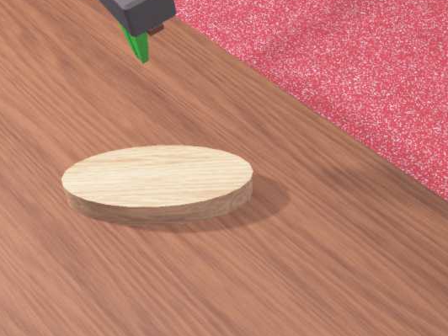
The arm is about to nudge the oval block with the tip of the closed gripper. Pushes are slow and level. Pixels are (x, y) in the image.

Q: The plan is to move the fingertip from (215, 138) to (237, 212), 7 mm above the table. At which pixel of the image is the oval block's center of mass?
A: (157, 184)

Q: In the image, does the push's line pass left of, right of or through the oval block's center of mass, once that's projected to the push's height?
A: Right of it

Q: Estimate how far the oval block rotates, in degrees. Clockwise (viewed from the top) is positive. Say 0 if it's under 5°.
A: 30
